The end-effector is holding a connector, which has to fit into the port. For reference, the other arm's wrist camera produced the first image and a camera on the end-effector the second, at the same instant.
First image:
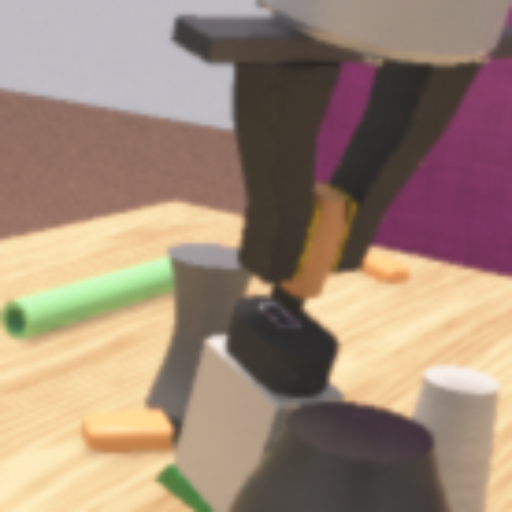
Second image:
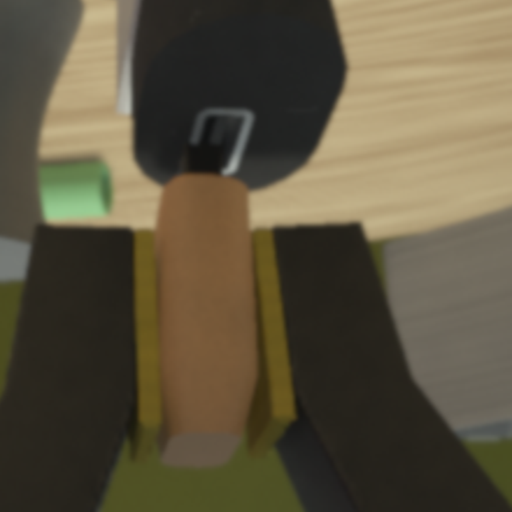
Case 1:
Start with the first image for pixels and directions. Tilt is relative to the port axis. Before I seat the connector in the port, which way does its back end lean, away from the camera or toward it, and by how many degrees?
Away from the camera, by 2.3 degrees.
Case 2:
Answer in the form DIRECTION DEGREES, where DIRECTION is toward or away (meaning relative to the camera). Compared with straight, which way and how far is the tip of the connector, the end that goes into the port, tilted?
toward 2.3
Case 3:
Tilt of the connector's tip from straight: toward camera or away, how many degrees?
Toward, 2.3°
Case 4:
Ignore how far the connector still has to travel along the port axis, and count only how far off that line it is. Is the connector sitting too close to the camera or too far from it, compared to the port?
Too far
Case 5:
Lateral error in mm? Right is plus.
1 mm
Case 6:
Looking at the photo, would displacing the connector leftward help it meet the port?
Yes
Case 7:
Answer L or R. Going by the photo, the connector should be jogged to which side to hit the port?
L
